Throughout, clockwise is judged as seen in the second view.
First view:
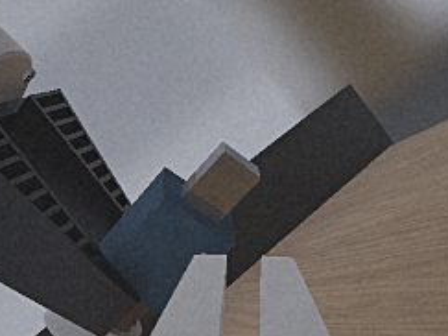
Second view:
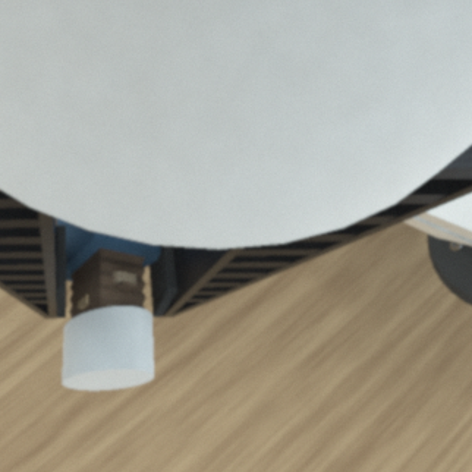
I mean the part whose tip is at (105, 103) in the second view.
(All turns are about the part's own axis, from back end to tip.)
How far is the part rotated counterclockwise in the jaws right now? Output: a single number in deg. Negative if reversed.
-22
